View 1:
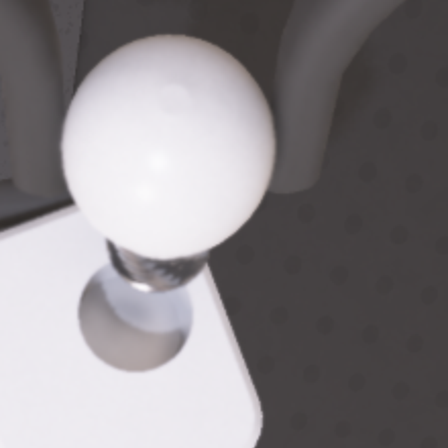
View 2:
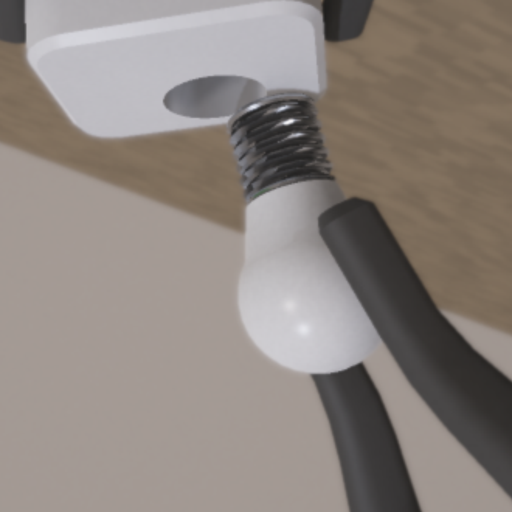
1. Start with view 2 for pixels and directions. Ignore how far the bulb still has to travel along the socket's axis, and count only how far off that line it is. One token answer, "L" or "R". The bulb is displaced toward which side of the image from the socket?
R
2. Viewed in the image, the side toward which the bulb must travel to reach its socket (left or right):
Left
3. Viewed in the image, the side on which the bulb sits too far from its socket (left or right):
Right
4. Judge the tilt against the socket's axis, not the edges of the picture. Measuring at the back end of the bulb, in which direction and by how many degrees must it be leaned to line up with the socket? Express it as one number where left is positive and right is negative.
+9°
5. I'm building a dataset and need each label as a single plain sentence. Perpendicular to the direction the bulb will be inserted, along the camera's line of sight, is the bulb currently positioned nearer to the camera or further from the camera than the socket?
It is positioned further from the camera.
